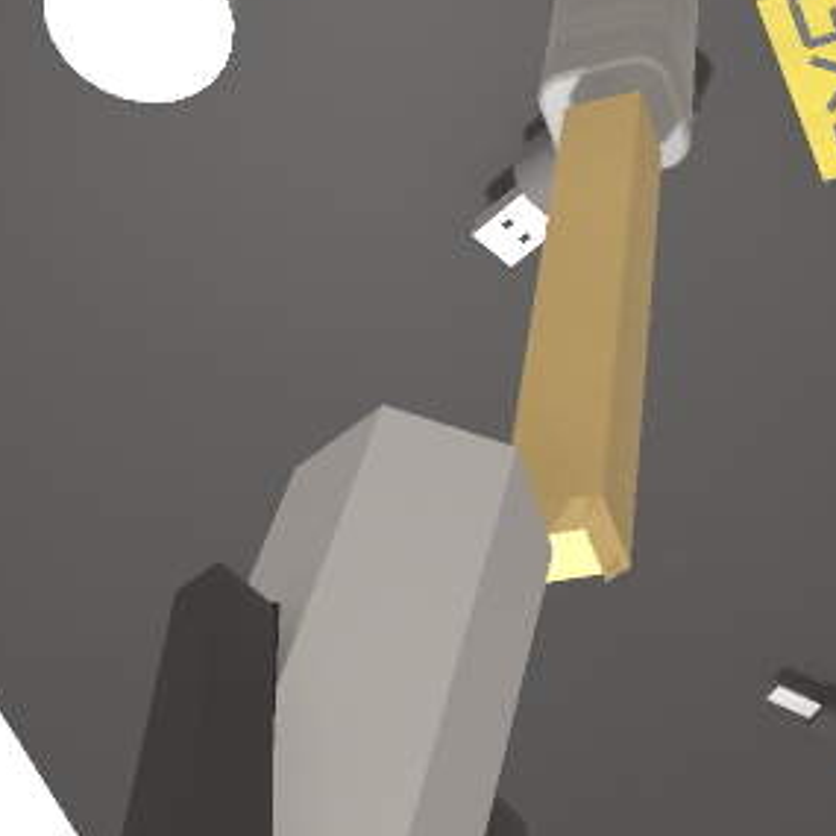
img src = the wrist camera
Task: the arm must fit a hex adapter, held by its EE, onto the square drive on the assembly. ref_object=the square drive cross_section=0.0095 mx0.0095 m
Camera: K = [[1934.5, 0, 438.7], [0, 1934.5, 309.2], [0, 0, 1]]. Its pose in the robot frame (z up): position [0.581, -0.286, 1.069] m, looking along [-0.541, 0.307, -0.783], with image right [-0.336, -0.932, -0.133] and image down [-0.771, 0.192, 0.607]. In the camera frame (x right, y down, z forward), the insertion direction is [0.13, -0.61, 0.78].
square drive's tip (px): x=563, y=556
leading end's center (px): x=424, y=507
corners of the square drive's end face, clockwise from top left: x=508, y=531, x=592, y=517, x=618, y=580, x=535, y=592
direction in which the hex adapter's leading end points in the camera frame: [0.21, -0.59, 0.78]
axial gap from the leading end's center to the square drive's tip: 0.001 m
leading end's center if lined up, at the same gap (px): x=562, y=564
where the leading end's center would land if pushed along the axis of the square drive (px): x=426, y=499
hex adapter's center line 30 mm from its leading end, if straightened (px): x=369, y=782
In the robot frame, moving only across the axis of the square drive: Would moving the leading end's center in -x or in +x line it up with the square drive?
-x
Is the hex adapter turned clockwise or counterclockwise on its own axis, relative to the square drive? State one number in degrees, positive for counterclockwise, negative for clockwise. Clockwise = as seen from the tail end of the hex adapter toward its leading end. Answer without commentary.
-3
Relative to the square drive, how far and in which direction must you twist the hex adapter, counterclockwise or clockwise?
Twist it 3° counterclockwise.
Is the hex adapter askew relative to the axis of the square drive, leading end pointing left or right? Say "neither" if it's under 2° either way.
right
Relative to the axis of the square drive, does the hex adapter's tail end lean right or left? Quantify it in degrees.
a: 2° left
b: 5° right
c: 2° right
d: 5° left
d
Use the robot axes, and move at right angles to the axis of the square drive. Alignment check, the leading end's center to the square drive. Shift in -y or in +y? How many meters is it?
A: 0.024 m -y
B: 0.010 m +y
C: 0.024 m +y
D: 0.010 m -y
D
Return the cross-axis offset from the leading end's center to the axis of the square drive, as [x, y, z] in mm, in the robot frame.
[-9.2, -9.7, 0.0]
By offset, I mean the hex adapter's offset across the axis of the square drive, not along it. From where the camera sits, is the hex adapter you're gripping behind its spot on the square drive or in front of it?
In front
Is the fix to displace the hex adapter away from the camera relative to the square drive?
Yes
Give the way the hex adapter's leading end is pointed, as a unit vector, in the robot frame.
[-0.04, -0.07, -1.00]
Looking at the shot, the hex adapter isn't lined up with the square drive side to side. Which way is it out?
Left
